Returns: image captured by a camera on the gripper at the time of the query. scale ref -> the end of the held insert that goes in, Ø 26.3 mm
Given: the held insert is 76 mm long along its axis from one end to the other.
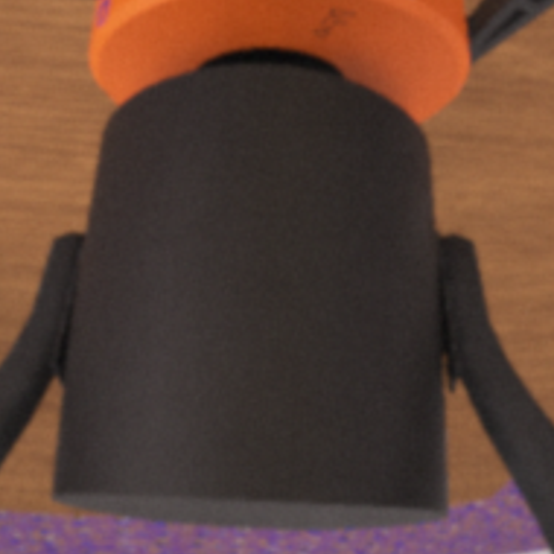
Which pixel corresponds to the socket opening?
(269, 84)

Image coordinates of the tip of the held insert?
(268, 93)

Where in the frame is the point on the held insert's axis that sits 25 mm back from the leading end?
(262, 212)

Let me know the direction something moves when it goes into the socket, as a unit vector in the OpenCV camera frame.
[0.00, -0.93, 0.37]

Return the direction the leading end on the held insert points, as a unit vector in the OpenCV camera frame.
[0.02, -0.85, 0.52]

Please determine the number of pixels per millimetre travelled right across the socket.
5.3

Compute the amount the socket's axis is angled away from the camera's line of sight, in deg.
64

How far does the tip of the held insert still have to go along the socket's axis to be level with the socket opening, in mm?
1.8 mm

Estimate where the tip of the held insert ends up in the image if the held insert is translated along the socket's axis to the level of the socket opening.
(269, 84)

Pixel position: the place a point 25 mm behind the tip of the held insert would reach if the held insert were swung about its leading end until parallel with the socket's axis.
(265, 222)

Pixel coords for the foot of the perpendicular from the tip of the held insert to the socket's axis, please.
(268, 92)

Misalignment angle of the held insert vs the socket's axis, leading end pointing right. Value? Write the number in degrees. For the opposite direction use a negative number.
+1

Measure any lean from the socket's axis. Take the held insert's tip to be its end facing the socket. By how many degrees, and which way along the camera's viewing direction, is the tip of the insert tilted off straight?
10° away from the camera

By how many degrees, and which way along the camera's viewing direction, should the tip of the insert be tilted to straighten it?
10° toward the camera

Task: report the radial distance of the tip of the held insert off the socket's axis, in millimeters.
0.3
